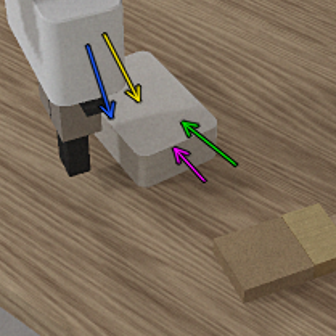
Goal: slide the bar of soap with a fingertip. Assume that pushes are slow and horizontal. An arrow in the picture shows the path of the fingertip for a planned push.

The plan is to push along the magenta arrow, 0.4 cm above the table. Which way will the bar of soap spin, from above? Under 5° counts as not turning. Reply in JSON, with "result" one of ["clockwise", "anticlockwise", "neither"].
{"result": "neither"}
